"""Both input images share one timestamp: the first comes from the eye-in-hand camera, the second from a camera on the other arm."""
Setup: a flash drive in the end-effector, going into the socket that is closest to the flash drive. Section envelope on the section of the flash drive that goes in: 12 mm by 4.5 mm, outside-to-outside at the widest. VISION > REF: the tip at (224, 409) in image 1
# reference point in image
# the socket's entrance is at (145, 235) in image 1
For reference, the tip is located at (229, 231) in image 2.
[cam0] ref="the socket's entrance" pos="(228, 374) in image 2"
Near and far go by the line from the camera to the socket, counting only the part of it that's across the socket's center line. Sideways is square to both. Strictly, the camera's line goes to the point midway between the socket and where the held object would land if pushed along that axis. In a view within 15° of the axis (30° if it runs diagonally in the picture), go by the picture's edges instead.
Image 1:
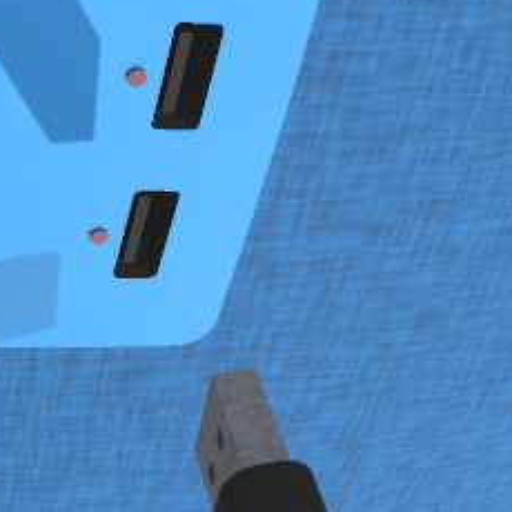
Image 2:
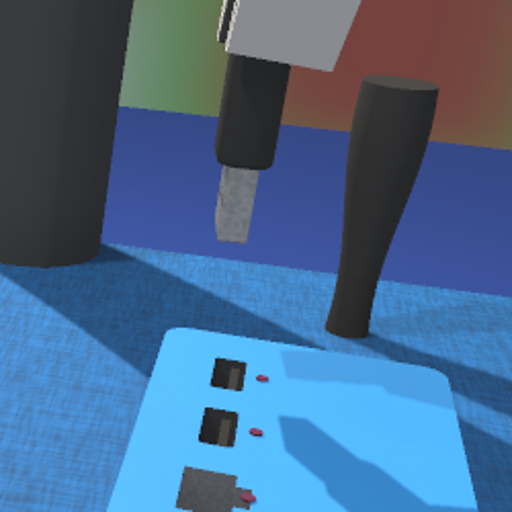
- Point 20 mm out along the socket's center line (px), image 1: (188, 366)
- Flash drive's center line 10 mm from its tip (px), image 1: (250, 488)
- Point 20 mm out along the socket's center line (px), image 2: (249, 259)
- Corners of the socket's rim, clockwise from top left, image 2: (215, 357), (247, 362), (242, 392), (209, 386)
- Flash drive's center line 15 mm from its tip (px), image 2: (245, 139)
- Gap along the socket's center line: 23.1 mm
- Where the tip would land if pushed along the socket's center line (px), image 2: (207, 362)
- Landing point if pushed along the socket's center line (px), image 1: (171, 257)
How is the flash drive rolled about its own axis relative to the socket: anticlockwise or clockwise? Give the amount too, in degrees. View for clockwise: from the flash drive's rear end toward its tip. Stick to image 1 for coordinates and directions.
7° anticlockwise
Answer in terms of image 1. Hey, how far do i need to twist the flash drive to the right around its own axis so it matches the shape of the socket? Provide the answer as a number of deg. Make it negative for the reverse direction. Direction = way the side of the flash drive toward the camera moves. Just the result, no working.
7
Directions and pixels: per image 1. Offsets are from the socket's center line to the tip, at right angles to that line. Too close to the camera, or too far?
Too far.
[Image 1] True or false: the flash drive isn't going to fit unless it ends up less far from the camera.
True
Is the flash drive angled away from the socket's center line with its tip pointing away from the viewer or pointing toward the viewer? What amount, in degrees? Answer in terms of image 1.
0°
